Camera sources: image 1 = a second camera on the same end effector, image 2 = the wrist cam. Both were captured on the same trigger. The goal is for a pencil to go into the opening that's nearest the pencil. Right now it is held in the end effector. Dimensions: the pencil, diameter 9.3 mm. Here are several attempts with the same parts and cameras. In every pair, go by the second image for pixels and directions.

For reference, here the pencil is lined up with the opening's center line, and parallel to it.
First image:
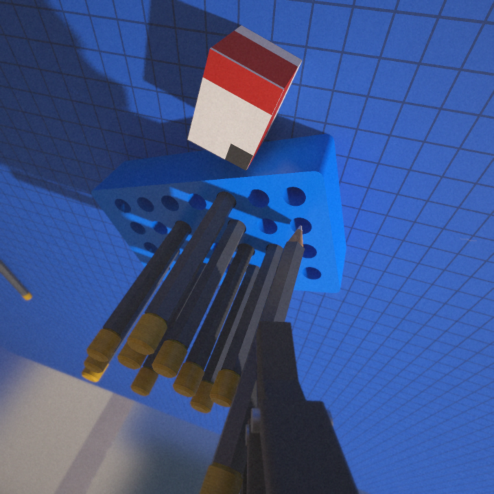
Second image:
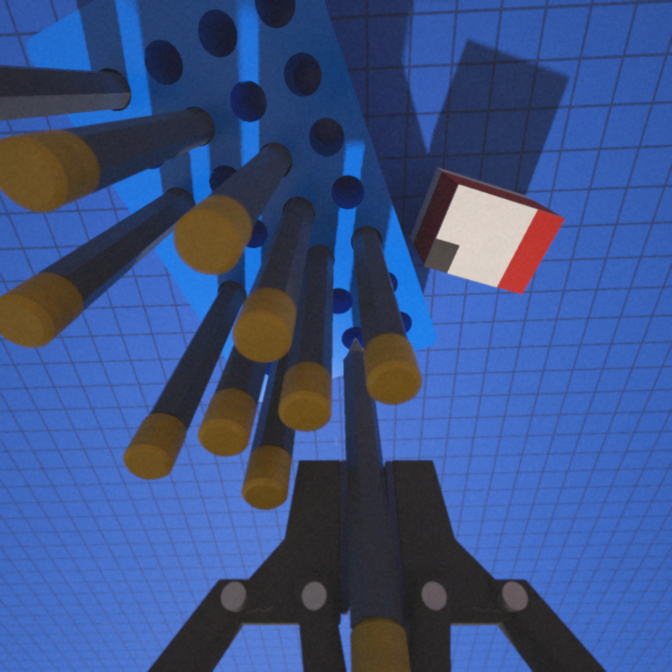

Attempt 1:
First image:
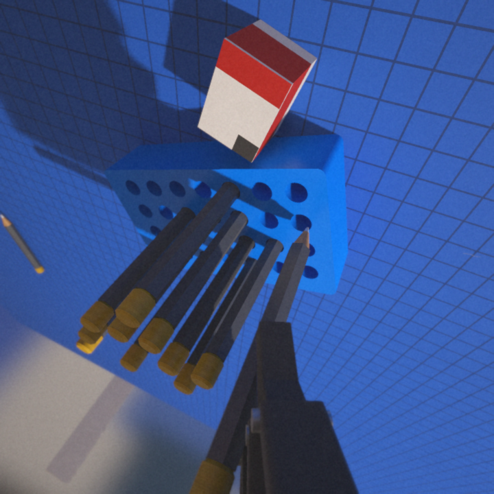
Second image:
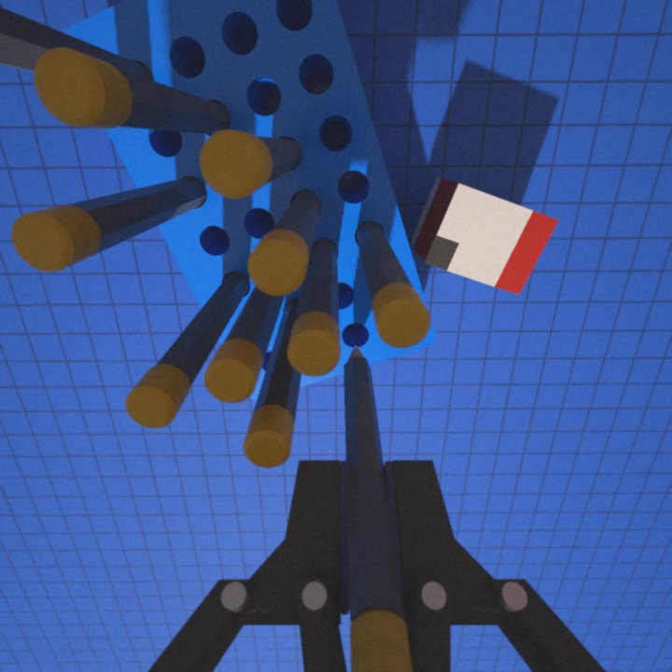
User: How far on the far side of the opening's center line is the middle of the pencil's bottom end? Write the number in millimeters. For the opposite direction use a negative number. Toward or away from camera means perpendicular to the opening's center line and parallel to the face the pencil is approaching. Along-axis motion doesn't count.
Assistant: 3.7
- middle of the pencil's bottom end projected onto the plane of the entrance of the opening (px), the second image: (355, 344)

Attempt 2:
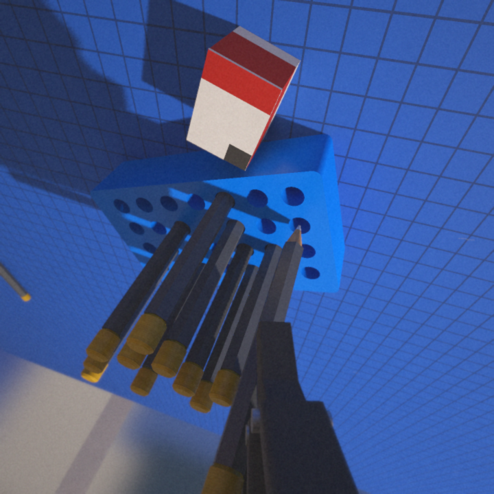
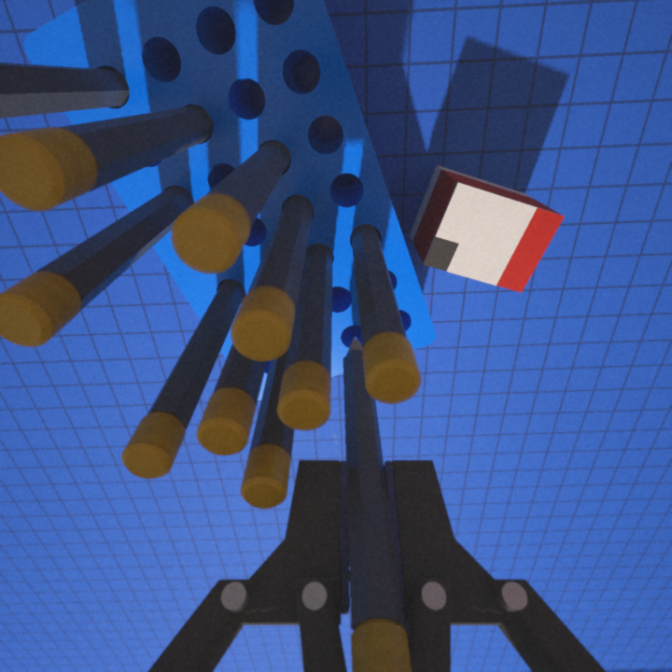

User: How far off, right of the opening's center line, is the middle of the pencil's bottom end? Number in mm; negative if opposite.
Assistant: 0.2
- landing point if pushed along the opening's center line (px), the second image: (354, 337)
